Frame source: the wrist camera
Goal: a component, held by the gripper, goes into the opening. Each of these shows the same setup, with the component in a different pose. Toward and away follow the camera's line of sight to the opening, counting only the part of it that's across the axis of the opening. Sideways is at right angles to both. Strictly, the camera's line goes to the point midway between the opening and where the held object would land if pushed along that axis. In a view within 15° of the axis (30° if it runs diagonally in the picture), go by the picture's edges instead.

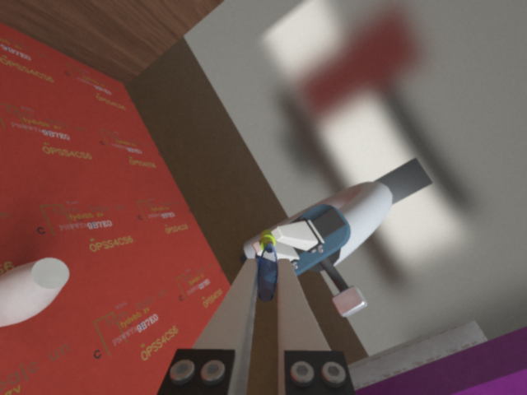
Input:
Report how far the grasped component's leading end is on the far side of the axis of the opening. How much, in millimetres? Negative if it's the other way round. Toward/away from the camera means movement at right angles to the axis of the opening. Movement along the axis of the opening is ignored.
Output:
-1.6
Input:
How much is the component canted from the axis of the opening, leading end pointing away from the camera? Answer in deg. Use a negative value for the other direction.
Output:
0
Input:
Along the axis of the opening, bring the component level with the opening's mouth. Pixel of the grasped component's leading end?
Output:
(270, 244)

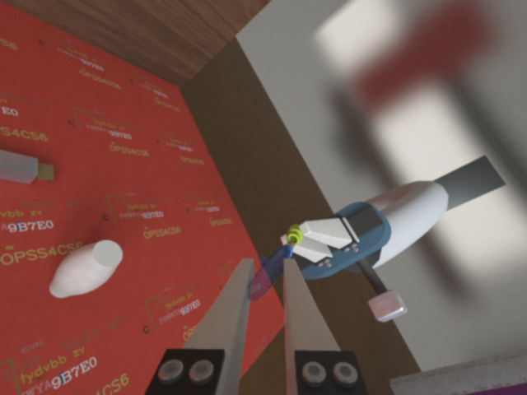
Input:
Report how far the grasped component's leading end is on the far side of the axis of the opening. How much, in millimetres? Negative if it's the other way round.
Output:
+2.3
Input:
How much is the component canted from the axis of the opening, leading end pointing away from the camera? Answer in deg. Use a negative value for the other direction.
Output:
-3
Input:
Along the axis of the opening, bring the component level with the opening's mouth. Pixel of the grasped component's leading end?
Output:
(291, 242)

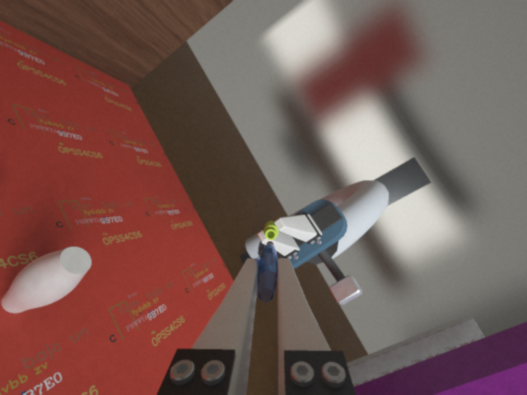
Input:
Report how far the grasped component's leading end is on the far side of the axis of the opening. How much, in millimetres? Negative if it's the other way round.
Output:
0.0
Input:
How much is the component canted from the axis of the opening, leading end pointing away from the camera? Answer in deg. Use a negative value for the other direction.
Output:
0
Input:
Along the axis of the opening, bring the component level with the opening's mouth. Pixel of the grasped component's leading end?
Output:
(270, 234)

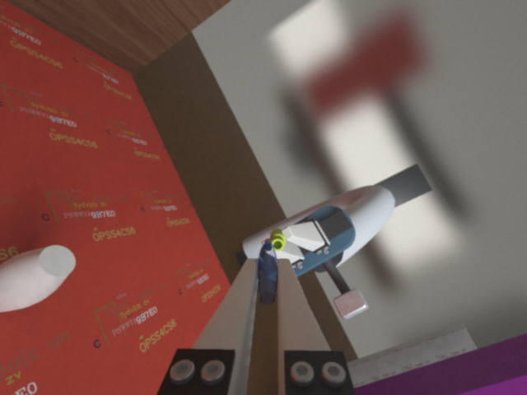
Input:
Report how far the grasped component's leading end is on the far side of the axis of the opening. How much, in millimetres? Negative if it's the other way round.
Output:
-2.4
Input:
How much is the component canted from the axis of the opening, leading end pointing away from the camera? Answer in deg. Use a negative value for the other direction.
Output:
-3
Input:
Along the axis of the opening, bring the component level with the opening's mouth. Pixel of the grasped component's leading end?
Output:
(268, 241)

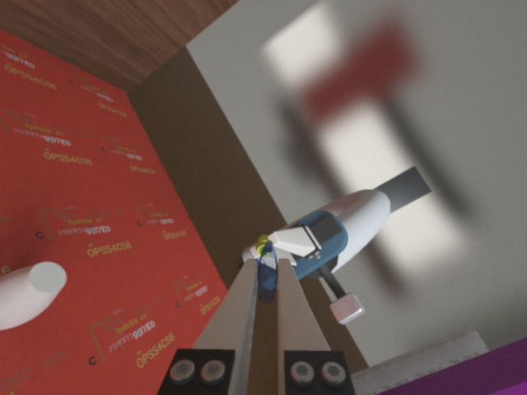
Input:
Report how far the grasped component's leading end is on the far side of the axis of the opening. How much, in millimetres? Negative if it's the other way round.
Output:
-6.5
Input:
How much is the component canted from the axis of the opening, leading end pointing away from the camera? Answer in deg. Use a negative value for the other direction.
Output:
-2
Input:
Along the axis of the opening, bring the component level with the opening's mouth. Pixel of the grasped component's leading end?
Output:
(269, 243)

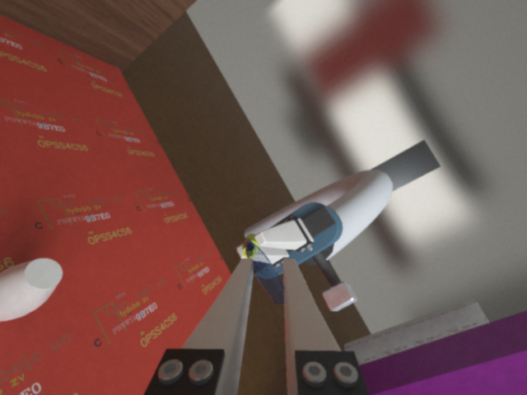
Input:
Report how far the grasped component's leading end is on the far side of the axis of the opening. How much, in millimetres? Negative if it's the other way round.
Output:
-8.7
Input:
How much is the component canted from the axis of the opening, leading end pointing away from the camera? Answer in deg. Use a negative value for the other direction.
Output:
+7
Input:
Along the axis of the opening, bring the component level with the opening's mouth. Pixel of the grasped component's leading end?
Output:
(247, 240)

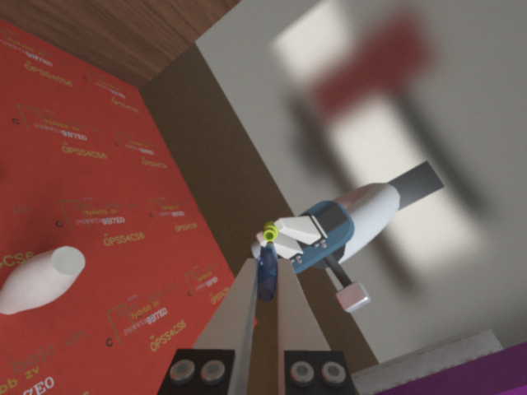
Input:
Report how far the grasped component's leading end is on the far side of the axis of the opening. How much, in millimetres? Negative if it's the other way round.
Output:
+3.2
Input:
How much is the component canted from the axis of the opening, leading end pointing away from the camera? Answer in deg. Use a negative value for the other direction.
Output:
0
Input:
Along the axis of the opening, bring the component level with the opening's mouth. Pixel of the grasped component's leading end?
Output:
(270, 240)

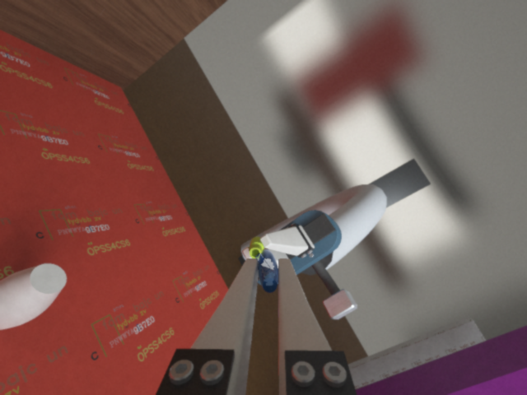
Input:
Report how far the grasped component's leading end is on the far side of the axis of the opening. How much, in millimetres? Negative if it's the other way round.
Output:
-5.6
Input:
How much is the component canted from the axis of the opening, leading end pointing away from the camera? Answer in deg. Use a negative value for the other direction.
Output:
+9
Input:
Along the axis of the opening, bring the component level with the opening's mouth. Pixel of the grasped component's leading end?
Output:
(266, 248)
